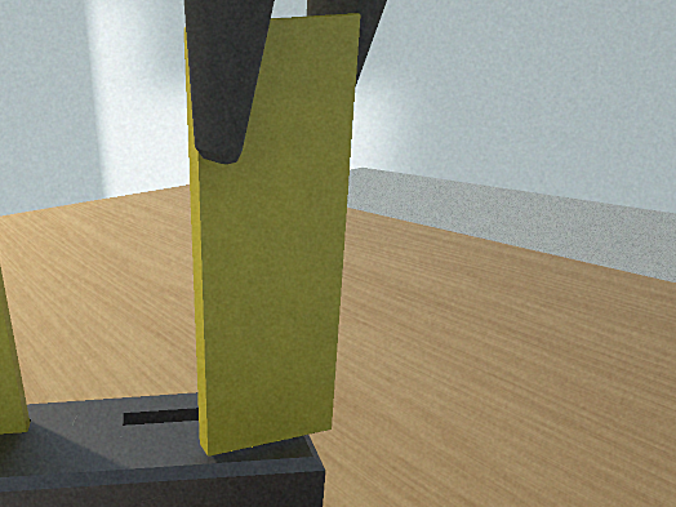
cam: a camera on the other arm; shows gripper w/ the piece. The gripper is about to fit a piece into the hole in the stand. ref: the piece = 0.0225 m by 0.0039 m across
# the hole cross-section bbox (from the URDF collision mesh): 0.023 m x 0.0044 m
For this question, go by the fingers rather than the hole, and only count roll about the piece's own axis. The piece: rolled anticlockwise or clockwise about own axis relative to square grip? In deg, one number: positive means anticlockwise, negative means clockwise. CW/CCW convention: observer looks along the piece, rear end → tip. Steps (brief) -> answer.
Across its tip, its midline runs from (203, 451) to (325, 424)
Square in the fingers, that would run from (222, 466) to (304, 412)
So it's rolled about 27° clockwise
Final answer: -27
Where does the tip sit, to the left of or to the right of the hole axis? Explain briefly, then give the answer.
Tip at (266, 437), hole at (184, 414)
Gap along the axis ≈ 0.9 mm
Pushed straight in, it lands at (266, 442)
Its miss has a component of 81.2 px to the right
Scale that way ≈ 5.65 px/mm
Offset = 81.2 / 5.65 = 14.4 mm
Final answer: right
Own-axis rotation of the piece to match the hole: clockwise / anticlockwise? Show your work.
Across its tip, its midline runs from (203, 451) to (325, 424)
Matched to the hole, that would run from (200, 442) to (332, 433)
So it's rolled about 14° anticlockwise
Final answer: clockwise
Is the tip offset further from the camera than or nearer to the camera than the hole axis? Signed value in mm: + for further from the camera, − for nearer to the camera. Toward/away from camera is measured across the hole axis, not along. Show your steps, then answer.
Tip at (266, 437), hole at (184, 414)
Gap along the axis ≈ 0.9 mm
Pushed straight in, it lands at (266, 442)
Its miss has a component of 26.8 px nearer to the camera
Scale that way ≈ 3.12 px/mm
Offset = 26.8 / 3.12 = 8.6 mm
Final answer: -8.6
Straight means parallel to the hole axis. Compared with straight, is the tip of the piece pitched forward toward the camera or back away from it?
The tip is pitched forward toward the camera.
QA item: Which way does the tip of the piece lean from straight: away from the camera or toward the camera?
The tip leans 2° toward the camera.
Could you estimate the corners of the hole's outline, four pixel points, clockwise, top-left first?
(123, 413), (243, 404), (247, 417), (122, 425)
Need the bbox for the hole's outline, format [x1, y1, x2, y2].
[122, 404, 247, 425]
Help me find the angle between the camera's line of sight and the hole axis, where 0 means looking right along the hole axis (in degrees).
58 deg
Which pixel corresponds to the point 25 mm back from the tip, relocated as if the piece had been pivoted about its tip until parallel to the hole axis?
(269, 299)
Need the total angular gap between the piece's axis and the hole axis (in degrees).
2 deg
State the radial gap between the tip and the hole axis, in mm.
16.8 mm
